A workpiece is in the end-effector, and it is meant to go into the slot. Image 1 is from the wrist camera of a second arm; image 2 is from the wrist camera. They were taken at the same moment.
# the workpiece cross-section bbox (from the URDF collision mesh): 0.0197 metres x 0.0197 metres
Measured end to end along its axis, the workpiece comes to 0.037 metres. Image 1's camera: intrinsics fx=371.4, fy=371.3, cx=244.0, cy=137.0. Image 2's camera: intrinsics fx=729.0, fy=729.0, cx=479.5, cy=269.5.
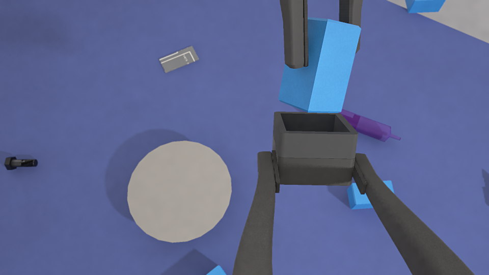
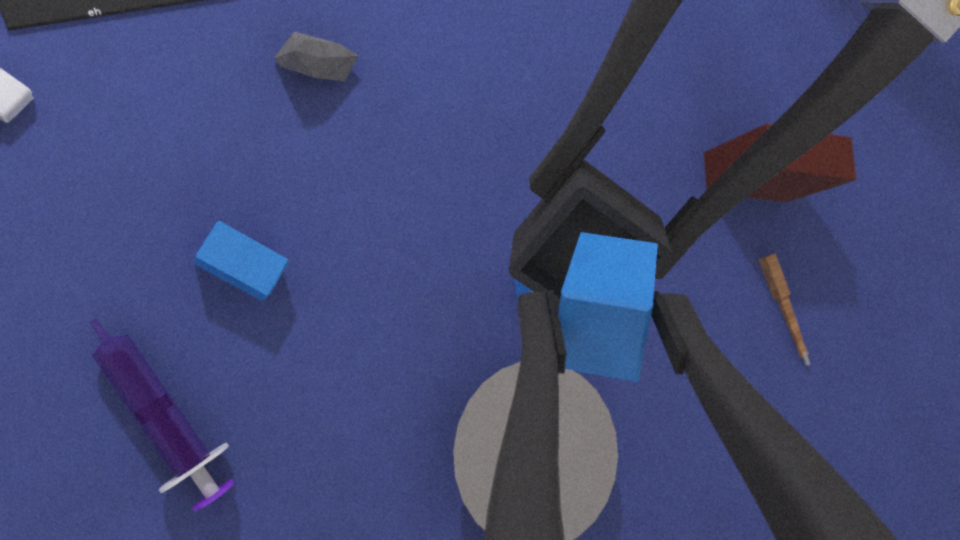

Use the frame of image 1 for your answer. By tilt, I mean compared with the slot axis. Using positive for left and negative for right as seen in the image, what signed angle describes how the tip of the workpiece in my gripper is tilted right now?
7.2°
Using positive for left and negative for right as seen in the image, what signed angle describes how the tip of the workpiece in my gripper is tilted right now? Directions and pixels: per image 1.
7.2°
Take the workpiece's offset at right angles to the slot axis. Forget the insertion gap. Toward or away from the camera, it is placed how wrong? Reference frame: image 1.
Too much toward the camera
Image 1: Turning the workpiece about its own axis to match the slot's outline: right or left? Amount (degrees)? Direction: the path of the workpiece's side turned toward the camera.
Left, 32.8°
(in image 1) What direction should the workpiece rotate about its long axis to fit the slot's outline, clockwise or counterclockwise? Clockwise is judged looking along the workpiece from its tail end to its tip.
Clockwise
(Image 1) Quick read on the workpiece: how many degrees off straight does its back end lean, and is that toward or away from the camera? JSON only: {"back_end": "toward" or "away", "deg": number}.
{"back_end": "away", "deg": 5.2}
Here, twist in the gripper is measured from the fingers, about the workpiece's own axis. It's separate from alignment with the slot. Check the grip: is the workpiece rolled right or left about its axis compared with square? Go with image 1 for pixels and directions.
Left
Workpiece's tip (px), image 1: (308,107)
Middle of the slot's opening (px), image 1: (312,122)
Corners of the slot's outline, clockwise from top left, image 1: (280,113), (335,114), (350,132), (286,130)
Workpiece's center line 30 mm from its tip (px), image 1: (323,37)
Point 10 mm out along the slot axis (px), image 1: (314,100)
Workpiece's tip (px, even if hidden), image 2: (613,270)
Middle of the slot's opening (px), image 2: (589,263)
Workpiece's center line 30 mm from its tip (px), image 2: (603,325)
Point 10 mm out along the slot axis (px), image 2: (590,280)
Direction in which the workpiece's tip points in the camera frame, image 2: [0.24, -0.41, 0.88]
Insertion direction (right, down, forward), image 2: [0.09, -0.45, 0.89]
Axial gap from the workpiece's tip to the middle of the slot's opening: 8.3 mm
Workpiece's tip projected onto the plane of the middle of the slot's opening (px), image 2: (611,256)
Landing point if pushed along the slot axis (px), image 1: (307,125)
